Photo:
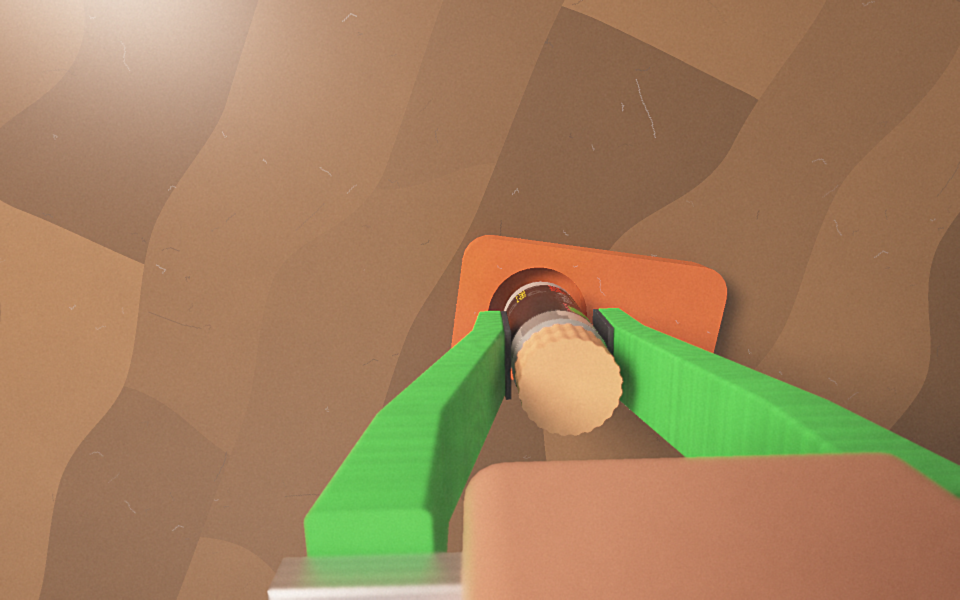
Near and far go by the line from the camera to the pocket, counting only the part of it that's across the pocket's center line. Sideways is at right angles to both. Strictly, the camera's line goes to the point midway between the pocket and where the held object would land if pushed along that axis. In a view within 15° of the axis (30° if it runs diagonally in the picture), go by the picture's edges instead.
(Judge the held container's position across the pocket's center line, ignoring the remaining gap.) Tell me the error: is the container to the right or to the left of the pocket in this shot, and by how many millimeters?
To the right, 0.7 millimeters
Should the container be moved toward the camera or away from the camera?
away from the camera
